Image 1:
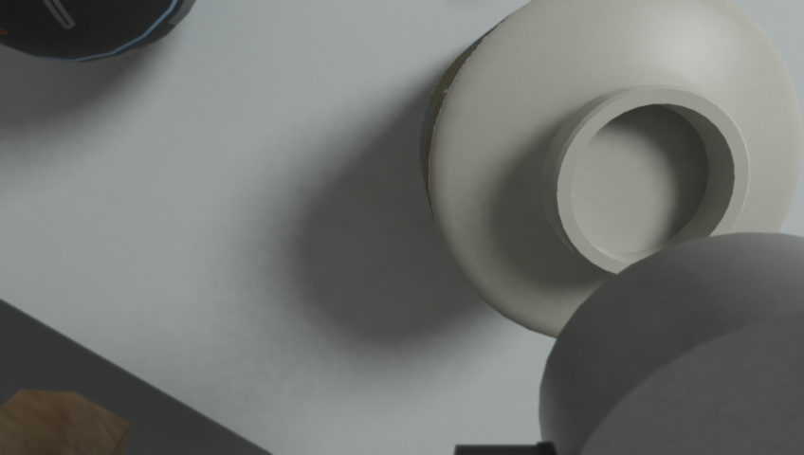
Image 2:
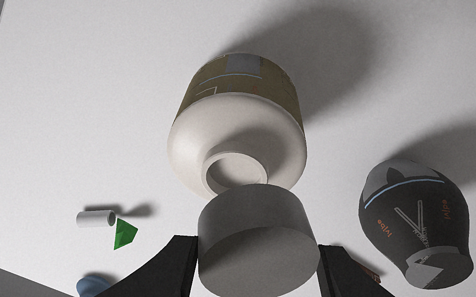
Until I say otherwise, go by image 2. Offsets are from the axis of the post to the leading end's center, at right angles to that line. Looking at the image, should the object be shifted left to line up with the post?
Yes
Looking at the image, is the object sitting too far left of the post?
No
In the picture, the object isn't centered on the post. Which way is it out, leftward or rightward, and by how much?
Rightward, 9.4 mm
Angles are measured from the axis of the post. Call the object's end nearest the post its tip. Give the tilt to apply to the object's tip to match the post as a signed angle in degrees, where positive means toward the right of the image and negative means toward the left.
+10°
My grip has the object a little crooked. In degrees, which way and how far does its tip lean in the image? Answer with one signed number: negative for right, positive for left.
10°
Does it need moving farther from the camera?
Yes.
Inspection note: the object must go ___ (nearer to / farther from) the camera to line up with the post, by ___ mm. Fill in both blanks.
Farther from, 18.1 mm
